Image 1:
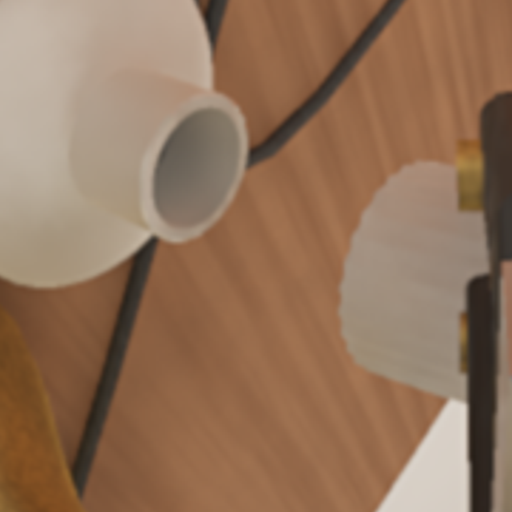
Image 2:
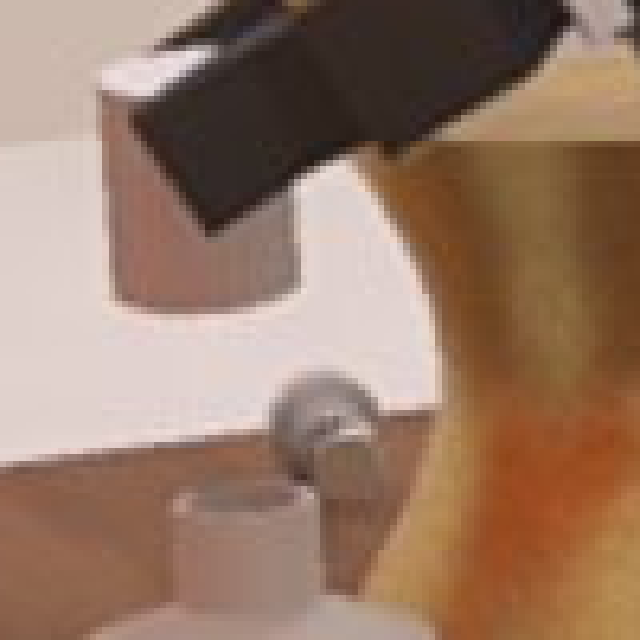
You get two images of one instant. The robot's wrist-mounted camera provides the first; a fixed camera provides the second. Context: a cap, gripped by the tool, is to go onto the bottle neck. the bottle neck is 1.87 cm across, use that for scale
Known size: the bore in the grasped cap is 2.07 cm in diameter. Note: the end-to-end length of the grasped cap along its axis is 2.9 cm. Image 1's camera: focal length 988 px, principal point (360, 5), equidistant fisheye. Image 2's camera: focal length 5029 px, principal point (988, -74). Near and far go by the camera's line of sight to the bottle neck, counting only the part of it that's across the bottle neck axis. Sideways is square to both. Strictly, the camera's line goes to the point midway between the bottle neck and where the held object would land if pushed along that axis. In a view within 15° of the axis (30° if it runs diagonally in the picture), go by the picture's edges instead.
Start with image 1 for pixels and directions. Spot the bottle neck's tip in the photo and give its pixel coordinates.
(198, 168)

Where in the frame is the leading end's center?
(404, 267)

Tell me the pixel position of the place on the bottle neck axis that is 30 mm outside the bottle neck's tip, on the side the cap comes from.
(411, 254)

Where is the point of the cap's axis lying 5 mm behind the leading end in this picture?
(443, 278)

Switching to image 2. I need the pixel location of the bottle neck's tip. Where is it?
(244, 499)

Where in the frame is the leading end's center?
(206, 287)

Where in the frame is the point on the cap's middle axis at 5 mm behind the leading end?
(204, 250)

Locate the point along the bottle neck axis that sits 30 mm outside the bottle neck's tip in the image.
(232, 269)

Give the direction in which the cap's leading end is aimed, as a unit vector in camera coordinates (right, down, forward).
[0.03, 0.97, 0.23]

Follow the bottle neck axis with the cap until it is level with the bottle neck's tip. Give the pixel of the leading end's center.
(217, 491)

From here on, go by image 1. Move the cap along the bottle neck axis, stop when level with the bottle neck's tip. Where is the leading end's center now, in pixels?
(222, 192)

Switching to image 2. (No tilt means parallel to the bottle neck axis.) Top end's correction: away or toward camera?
away

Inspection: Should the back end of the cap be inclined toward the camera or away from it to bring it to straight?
The back end should be inclined 6° away from the camera.

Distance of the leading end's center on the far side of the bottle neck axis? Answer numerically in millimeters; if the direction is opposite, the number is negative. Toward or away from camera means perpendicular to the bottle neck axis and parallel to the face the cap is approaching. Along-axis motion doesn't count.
6

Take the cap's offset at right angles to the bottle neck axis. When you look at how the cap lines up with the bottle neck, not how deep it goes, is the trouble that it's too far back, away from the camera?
Yes

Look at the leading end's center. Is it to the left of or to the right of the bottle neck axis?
left

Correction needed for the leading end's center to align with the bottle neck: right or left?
right

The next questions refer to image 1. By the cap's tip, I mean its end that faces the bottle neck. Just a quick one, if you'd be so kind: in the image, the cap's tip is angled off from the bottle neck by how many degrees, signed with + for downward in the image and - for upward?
+5°

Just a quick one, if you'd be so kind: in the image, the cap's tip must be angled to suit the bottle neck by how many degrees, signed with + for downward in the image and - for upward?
-5°
